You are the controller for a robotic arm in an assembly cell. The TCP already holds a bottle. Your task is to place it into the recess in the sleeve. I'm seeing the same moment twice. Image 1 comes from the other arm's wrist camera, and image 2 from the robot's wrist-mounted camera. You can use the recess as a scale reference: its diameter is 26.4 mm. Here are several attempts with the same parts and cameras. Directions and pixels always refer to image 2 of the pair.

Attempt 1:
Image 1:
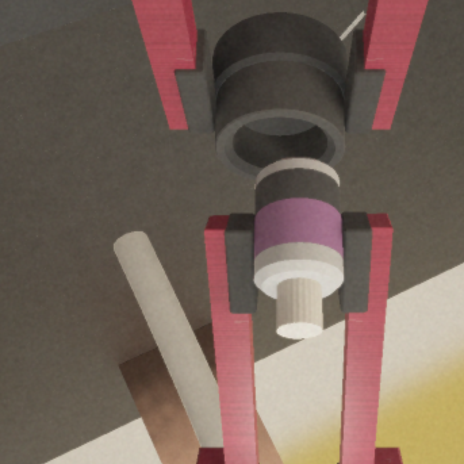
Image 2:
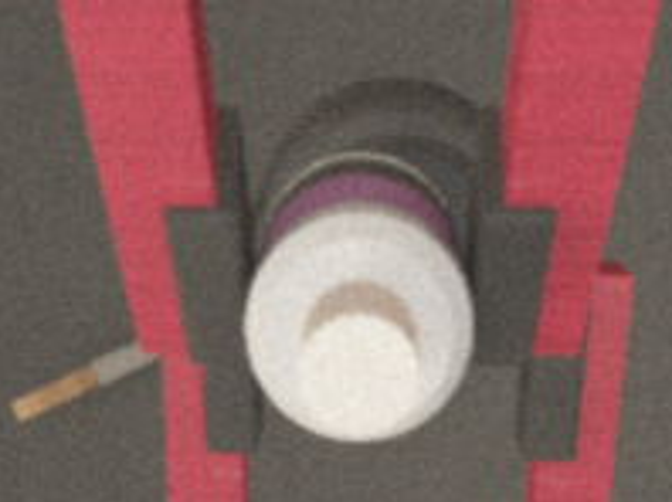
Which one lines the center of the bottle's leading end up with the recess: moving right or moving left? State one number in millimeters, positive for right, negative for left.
4.7
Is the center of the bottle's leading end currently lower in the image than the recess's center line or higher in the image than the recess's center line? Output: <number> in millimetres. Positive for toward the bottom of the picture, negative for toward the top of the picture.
-2.9
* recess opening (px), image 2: (398, 267)
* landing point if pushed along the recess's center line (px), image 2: (360, 243)

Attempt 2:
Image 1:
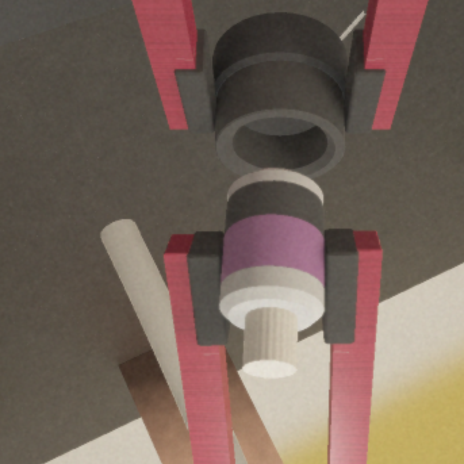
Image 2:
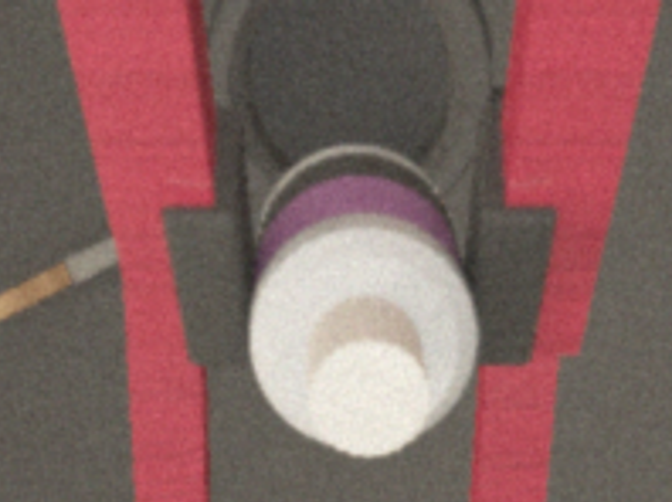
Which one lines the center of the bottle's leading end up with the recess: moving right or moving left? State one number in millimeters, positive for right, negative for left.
-0.6
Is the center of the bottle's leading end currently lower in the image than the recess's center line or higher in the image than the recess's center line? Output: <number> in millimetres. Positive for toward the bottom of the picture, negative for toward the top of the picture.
14.4
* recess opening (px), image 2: (348, 87)
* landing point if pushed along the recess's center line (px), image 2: (354, 210)

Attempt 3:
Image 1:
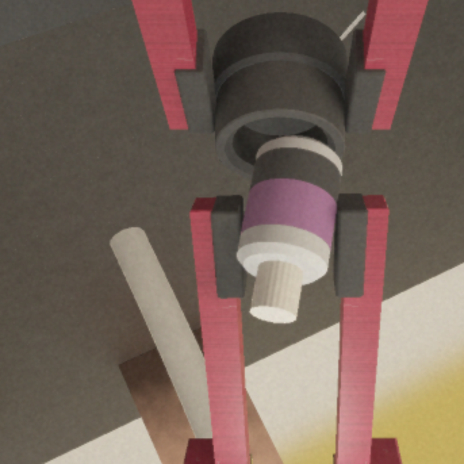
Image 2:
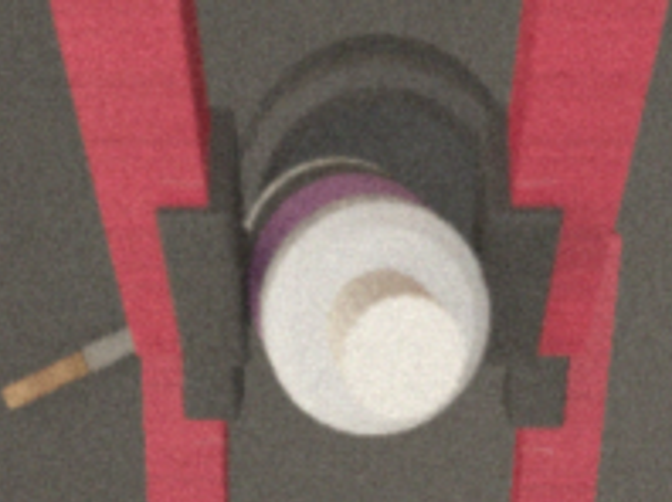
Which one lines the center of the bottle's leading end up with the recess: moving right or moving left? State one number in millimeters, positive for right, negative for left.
5.5
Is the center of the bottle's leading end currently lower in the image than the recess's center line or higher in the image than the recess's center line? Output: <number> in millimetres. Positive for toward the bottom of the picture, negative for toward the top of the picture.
3.1
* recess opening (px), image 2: (380, 226)
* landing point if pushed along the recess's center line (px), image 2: (334, 253)

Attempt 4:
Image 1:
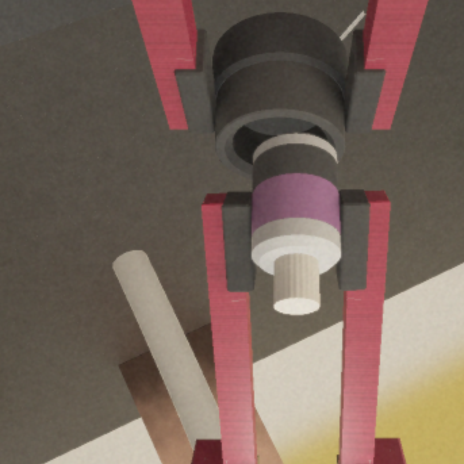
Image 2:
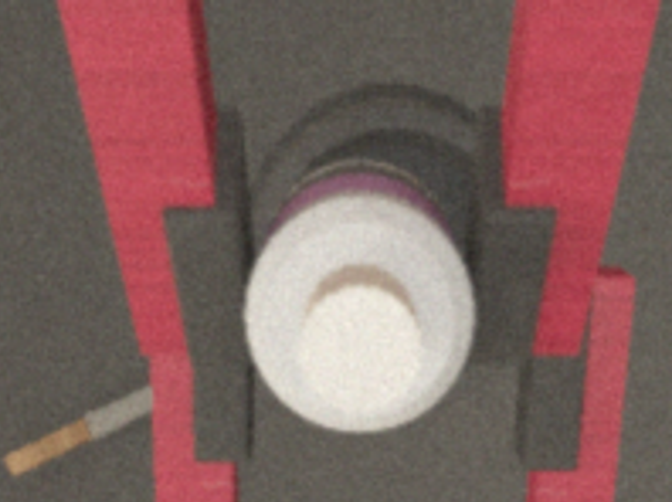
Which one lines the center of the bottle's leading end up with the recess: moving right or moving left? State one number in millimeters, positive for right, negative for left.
4.1
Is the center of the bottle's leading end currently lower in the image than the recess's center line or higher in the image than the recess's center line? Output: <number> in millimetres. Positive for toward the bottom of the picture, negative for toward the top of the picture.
-0.6
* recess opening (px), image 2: (393, 267)
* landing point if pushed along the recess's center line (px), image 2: (359, 262)
